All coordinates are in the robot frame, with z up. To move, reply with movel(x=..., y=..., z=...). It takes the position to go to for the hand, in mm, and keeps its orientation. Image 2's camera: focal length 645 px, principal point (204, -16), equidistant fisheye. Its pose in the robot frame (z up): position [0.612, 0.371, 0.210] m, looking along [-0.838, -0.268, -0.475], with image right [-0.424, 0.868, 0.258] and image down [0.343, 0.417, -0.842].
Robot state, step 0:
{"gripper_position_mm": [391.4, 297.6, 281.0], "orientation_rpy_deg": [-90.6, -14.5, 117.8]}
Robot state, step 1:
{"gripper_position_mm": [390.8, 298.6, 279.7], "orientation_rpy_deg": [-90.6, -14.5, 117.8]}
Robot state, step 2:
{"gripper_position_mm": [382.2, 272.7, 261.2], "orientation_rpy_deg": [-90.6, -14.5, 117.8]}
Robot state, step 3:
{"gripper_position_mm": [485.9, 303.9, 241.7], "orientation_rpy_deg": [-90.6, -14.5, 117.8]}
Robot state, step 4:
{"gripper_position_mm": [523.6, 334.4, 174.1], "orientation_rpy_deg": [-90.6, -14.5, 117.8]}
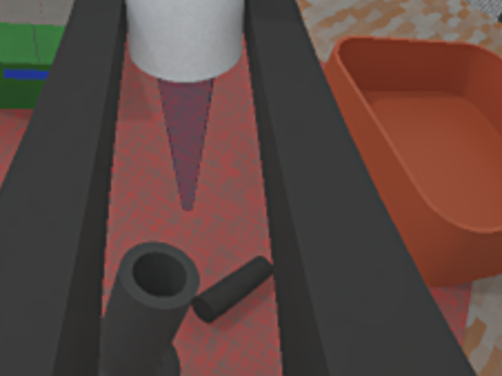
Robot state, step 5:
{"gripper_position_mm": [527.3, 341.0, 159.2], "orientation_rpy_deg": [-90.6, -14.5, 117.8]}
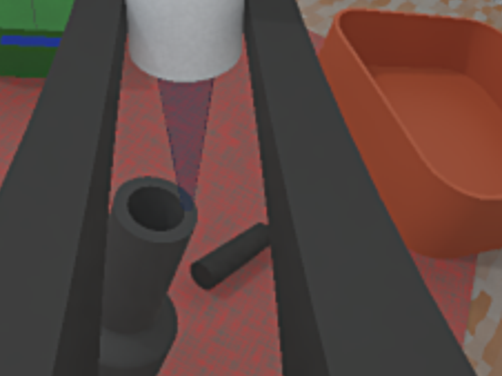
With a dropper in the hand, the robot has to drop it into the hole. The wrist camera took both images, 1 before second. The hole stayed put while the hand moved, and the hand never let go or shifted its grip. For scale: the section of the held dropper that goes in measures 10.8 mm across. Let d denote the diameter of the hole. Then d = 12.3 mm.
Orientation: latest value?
[-90.6, -14.5, 117.8]
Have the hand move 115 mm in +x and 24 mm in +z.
movel(x=642.3, y=341.0, z=183.2)
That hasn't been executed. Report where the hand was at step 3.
[485.9, 303.9, 241.7]
